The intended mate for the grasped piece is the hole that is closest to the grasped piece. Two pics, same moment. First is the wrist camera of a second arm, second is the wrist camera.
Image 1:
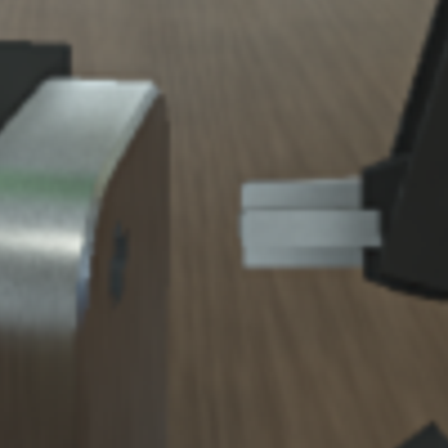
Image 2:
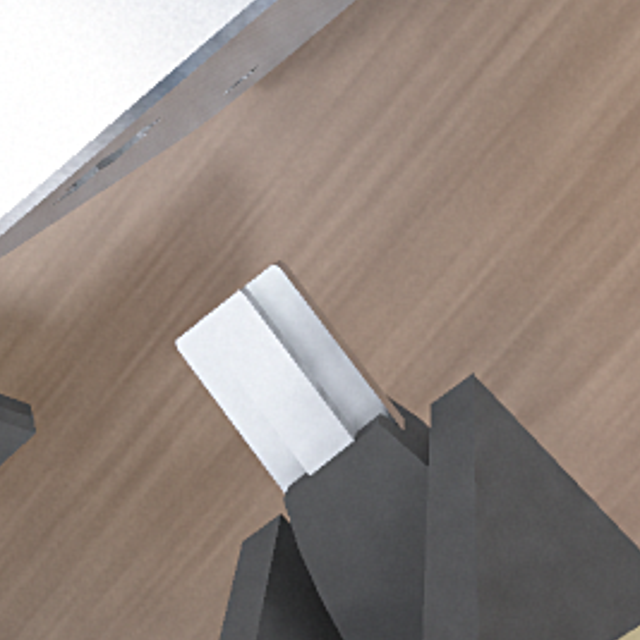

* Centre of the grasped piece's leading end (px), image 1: [245, 222]
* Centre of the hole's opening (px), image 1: [118, 263]
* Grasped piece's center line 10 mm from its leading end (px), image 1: [349, 221]
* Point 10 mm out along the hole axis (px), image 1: [220, 271]
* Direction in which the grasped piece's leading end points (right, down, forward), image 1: [-0.99, 0.01, 0.14]
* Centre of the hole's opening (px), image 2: [108, 160]
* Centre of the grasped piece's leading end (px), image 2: [228, 299]
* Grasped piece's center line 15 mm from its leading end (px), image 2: [374, 494]
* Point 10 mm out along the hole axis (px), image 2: [202, 276]
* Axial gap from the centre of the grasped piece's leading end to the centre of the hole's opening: 12.0 mm
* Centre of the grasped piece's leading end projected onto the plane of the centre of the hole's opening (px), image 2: [109, 153]
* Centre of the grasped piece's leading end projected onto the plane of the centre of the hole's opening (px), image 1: [122, 213]
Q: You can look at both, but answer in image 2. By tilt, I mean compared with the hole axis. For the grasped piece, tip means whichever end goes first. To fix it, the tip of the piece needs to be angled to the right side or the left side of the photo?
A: It needs to be angled to the left side.
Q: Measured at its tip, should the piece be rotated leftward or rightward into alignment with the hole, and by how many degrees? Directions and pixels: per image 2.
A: Leftward, 2°
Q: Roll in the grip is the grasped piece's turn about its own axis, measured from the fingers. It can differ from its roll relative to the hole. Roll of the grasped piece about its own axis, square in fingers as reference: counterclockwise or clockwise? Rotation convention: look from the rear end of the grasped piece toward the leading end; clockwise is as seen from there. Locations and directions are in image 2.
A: Clockwise
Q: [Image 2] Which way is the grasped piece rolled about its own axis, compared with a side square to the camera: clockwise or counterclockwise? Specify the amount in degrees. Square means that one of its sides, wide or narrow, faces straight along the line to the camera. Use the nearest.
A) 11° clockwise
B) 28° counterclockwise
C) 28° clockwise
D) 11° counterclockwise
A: D
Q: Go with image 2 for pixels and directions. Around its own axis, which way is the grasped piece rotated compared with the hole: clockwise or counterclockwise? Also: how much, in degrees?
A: Clockwise, 15°
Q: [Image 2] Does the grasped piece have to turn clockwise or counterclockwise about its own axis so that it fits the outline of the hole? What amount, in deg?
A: Counterclockwise, 15°
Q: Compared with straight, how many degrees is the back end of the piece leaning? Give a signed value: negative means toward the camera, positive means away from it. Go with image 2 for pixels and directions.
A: -5°
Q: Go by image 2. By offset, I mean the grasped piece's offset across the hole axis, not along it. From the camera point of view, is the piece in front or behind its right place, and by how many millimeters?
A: In front, 4.8 mm
